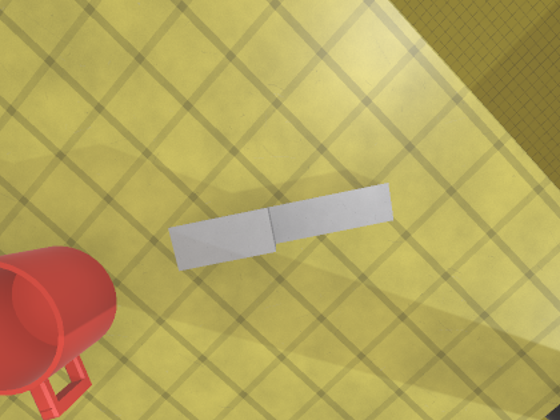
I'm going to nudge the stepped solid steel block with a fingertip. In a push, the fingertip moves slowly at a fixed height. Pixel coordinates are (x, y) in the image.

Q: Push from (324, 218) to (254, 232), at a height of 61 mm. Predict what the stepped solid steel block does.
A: It slides along with almost no turn.
